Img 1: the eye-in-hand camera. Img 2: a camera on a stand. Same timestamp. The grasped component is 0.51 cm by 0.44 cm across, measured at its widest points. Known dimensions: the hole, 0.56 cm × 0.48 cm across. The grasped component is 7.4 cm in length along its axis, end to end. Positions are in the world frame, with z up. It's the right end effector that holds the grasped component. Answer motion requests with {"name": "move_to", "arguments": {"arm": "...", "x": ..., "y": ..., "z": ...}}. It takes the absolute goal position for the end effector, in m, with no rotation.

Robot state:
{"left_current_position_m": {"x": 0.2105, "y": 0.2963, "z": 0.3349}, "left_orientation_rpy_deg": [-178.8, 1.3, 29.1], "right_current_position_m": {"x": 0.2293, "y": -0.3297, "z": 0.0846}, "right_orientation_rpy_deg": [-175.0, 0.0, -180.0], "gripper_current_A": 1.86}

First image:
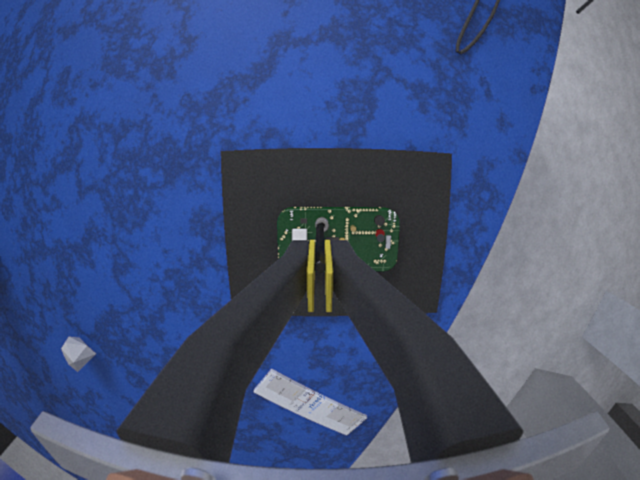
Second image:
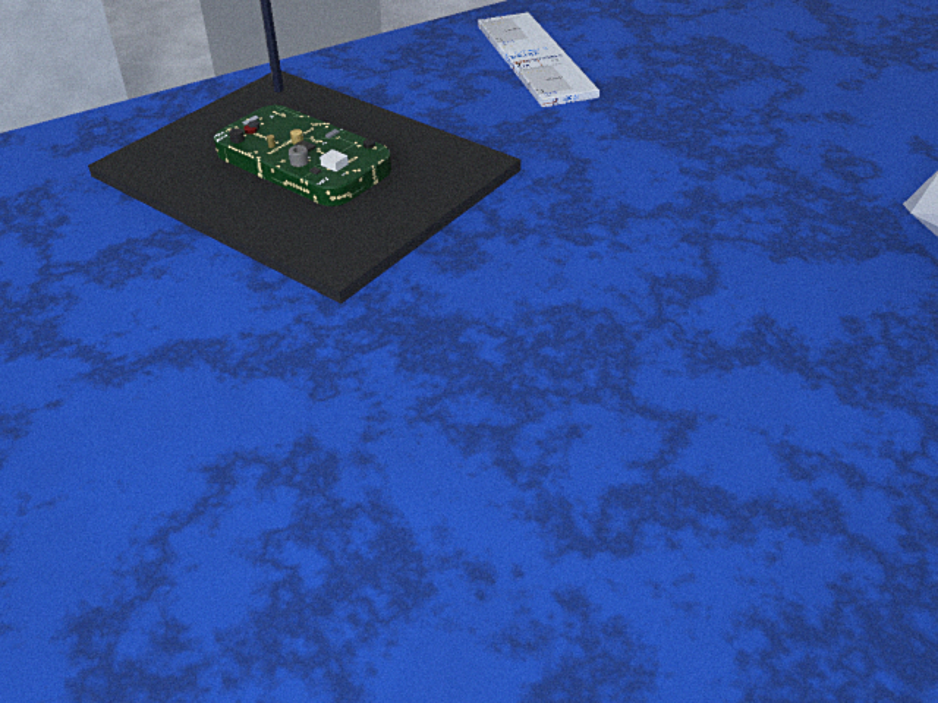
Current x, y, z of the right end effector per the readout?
{"x": 0.2293, "y": -0.3297, "z": 0.0846}
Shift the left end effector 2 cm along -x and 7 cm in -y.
{"name": "move_to", "arguments": {"arm": "left", "x": 0.1905, "y": 0.2263, "z": 0.3349}}
